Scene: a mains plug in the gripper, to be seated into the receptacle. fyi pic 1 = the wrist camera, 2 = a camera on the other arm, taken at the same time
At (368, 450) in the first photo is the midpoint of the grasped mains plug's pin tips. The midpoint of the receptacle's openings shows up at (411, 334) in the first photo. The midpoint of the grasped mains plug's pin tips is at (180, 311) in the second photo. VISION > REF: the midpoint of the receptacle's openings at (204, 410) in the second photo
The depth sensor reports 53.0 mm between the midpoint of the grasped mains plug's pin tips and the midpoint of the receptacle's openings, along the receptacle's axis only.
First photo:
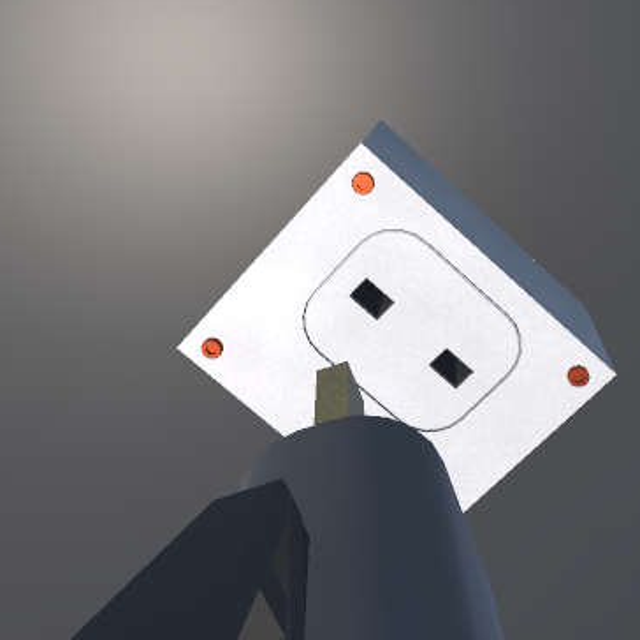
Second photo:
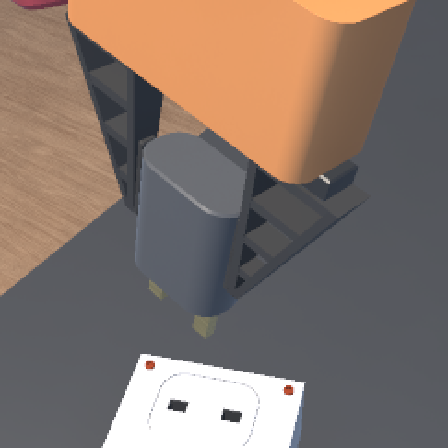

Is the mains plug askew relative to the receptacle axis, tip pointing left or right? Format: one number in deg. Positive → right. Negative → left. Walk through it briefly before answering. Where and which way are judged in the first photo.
Tip at (368, 450)
20 mm back along its center line: (375, 575)
If it were straight, that would be at (345, 558)
The difference has a component of 32.2 px right
At about 9.53 px/mm, that's 32.2 / 9.53 = 3.4 mm
Its rear end leans asin(3.4 / 20) = 10° that way, so its tip points left
Answer: -10
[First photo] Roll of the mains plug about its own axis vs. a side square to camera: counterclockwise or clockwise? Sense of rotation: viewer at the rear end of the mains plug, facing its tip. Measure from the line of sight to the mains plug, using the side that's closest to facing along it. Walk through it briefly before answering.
Across its tip, its midline runs from (354, 455) to (383, 446)
Square to the camera, that would run from (353, 452) to (383, 449)
So it's rolled about 16° counterclockwise
Answer: Counterclockwise
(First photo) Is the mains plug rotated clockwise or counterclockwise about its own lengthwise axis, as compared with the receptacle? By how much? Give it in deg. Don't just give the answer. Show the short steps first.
Across its tip, its midline runs from (354, 455) to (383, 446)
Matched to the receptacle, that would run from (358, 460) to (378, 441)
So it's rolled about 30° clockwise
Answer: Clockwise, 30°
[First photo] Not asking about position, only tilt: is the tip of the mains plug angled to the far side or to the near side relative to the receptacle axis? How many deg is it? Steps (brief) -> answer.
Tip at (368, 450)
20 mm back along its center line: (375, 575)
If it were straight, that would be at (345, 558)
The difference has a component of 13.2 px to the far side
At about 8.08 px/mm, that's 13.2 / 8.08 = 1.6 mm
Its rear end leans asin(1.6 / 20) = 5° that way, so its tip points to the near side
Answer: Near side, 5°
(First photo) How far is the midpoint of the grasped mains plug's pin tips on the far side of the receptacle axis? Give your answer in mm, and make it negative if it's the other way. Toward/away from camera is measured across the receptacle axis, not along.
-6.1
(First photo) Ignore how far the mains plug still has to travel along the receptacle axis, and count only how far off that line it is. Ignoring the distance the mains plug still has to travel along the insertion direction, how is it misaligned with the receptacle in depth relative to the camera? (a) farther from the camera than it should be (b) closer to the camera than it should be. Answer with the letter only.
b
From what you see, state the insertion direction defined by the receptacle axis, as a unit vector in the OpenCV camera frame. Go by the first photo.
[0.06, -0.24, 0.97]
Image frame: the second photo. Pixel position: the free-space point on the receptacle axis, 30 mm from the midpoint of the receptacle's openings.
(199, 363)
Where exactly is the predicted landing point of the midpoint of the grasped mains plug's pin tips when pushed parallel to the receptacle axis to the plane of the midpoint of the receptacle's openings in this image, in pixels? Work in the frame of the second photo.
(191, 401)
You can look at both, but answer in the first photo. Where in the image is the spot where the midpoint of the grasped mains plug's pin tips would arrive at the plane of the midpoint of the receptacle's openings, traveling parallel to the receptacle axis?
(399, 303)
